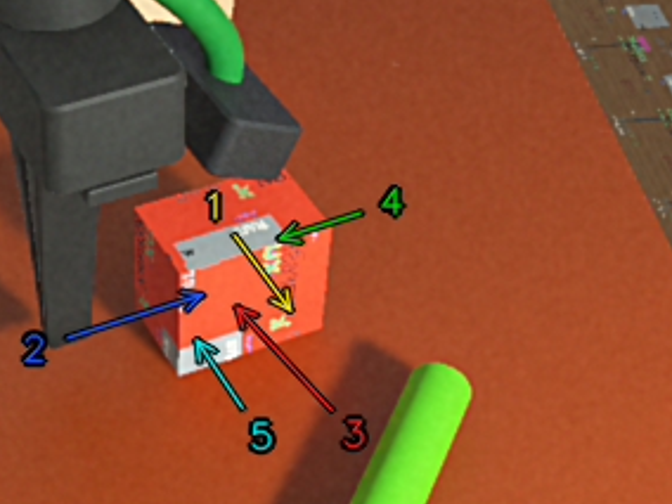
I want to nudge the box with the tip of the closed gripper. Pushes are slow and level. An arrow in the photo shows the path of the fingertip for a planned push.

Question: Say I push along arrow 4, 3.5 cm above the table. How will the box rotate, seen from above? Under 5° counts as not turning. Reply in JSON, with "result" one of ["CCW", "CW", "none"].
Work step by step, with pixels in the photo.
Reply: The push goes from [361, 213] to [280, 238].
In the photo, it goes mostly left.
The center of mass is at [230, 269]. Projected to the push's height, it's at [230, 253].
The push's line passes through the center of mass.
Pushing left, through the center of mass, slides it with almost no turn.
Answer: {"result": "none"}
